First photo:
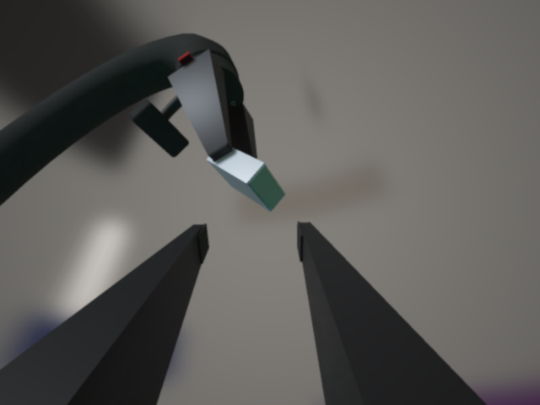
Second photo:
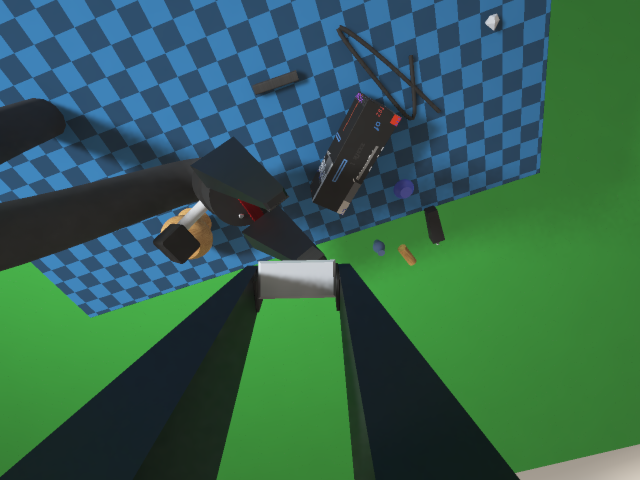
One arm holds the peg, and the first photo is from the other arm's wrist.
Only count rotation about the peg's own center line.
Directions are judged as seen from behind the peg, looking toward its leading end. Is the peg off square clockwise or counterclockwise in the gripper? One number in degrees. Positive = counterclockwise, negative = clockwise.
0
